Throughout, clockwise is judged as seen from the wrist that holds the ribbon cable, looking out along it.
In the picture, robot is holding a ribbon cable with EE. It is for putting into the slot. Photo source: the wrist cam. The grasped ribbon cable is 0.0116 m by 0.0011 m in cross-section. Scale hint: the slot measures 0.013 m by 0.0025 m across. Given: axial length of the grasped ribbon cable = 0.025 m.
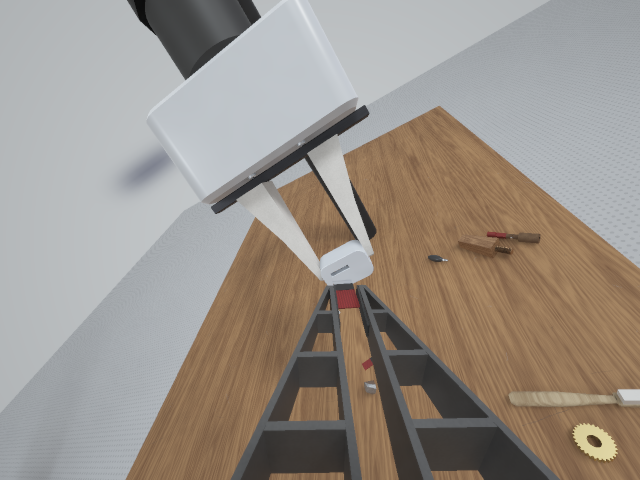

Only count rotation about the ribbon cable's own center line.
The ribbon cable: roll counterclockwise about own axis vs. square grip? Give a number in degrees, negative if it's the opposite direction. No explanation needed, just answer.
+2
